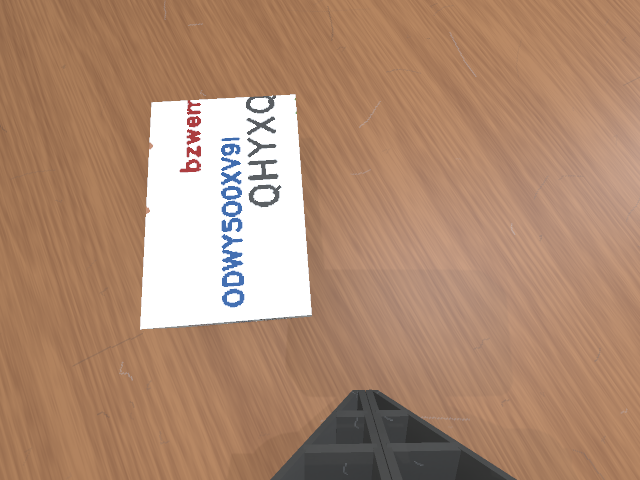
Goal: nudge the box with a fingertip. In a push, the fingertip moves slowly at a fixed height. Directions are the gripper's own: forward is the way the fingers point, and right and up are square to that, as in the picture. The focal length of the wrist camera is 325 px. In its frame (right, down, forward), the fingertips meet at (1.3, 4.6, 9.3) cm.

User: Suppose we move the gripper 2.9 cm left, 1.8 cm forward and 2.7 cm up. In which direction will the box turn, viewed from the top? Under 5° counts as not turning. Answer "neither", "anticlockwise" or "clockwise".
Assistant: neither
